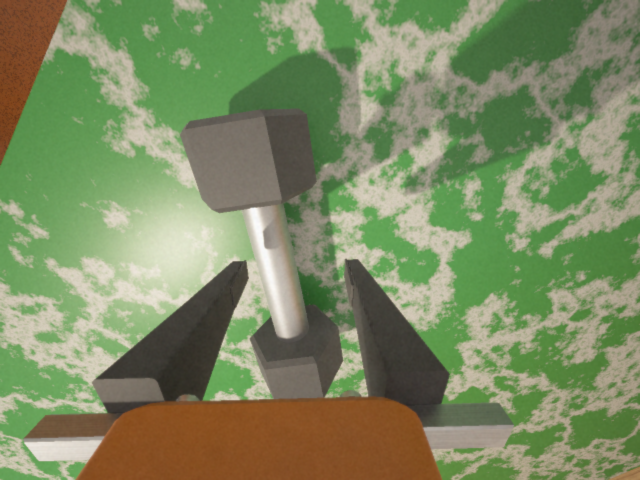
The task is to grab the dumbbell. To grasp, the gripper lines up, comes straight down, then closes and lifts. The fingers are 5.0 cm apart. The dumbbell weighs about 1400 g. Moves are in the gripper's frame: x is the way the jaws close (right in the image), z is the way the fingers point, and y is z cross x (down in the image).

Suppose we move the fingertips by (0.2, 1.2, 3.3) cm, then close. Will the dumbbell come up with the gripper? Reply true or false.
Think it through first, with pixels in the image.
Open fingertips: (265, 259) and (341, 258)
Their height above the table: 2.3 cm
Way in: a finger hits the dumbbell at (259, 262).
Answer: false

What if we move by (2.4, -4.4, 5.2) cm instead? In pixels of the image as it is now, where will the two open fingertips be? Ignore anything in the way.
(297, 166) and (375, 166)

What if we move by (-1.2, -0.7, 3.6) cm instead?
(240, 231) and (319, 230)

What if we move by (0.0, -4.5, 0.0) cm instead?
(235, 181) and (347, 180)

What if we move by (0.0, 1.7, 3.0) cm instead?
(262, 268) and (338, 267)
